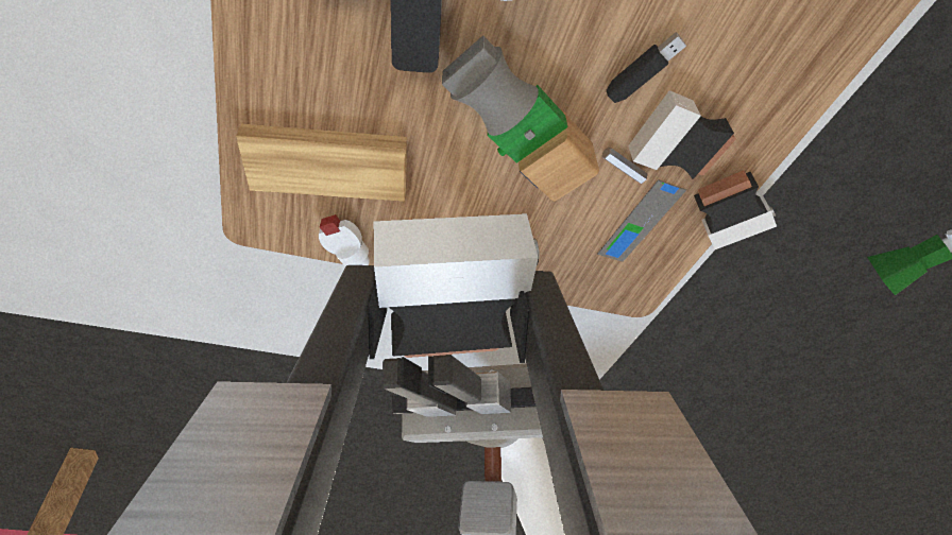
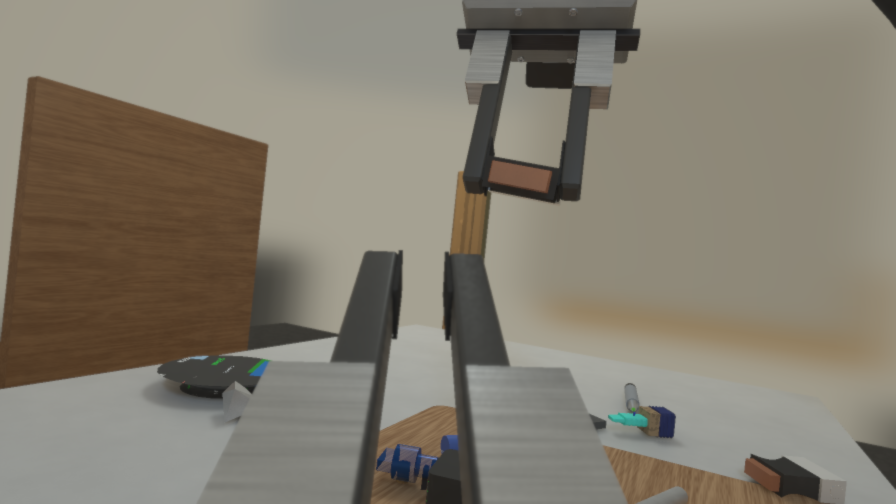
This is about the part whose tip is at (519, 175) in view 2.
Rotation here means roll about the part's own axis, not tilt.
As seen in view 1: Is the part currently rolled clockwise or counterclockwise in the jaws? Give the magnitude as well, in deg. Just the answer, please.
7° counterclockwise

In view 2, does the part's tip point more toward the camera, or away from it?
toward

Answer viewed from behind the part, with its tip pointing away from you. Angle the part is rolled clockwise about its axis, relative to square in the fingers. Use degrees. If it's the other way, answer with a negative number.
-7
